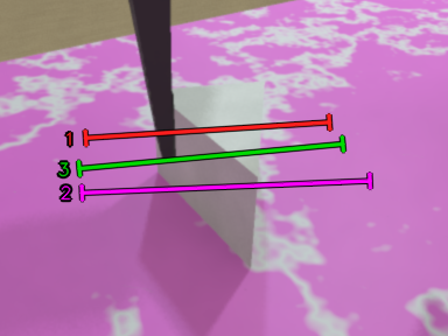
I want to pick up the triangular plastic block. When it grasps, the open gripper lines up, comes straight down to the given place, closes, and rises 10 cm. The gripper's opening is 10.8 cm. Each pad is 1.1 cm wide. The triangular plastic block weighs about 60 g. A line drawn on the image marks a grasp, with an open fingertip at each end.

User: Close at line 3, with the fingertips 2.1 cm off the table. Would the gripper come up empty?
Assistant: No
